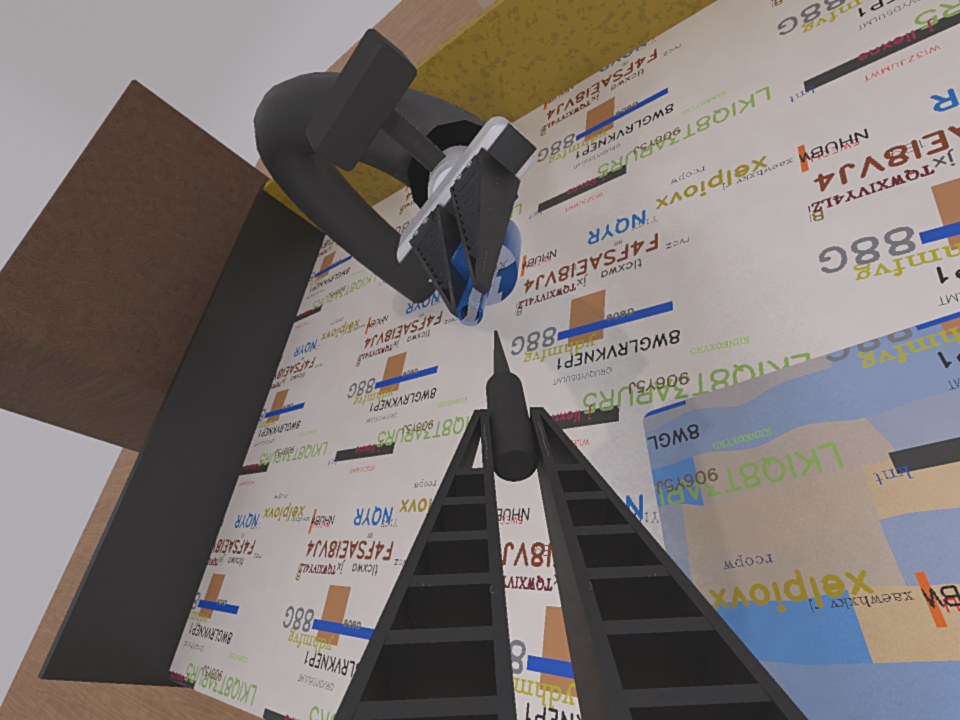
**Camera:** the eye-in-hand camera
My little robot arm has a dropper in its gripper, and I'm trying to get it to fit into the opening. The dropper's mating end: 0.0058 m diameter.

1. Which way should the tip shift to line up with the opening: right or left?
Left
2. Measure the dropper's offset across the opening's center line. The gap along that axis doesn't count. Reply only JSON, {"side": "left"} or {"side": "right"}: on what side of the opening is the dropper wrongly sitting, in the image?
{"side": "right"}
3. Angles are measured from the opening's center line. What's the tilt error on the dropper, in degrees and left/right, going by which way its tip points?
7° left
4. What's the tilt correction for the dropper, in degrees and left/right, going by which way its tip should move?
7° right
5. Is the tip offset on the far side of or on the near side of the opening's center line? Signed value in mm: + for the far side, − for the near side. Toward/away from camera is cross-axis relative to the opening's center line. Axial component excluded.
0.1
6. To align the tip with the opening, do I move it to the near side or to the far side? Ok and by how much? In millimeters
Near side, 0.1 mm
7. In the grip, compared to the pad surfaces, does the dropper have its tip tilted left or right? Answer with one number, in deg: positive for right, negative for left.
0
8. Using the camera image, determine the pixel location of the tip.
(495, 331)
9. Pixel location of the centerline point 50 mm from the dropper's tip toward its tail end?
(506, 406)
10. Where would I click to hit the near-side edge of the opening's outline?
(471, 304)
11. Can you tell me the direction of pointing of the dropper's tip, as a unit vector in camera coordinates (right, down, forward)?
[-0.03, -0.42, 0.91]
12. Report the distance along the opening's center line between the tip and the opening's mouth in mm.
9.8 mm
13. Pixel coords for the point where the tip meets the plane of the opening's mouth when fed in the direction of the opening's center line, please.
(497, 321)
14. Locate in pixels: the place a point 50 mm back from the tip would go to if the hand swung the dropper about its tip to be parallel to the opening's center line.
(481, 405)
